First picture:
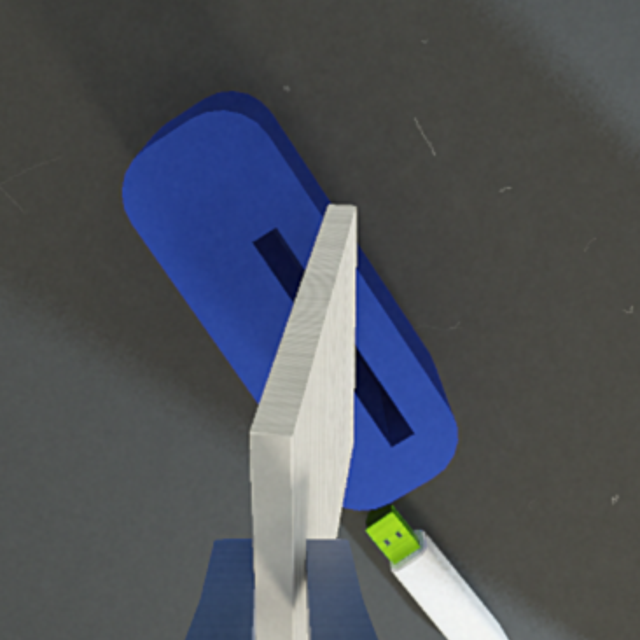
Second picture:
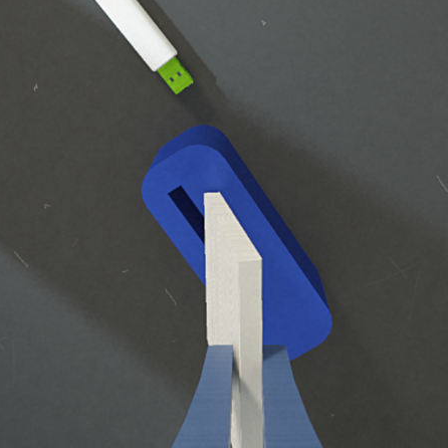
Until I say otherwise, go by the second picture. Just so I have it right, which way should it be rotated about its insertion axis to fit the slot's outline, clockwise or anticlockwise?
Anticlockwise

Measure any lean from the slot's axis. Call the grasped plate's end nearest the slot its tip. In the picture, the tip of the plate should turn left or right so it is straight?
right

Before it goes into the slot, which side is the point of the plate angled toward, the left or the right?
It's angled toward the left.

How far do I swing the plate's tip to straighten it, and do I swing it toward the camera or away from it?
9°, toward the camera

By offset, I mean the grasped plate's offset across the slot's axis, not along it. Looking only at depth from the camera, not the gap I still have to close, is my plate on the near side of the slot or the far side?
It's on the far side.

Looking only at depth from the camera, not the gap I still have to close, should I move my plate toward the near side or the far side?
Toward the near side.
